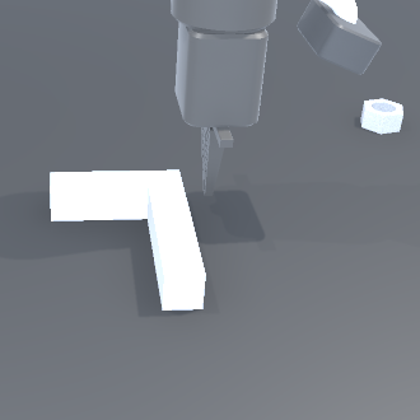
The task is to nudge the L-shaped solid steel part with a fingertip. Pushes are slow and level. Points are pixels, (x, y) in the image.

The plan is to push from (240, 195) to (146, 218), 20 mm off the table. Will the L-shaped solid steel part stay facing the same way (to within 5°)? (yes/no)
no
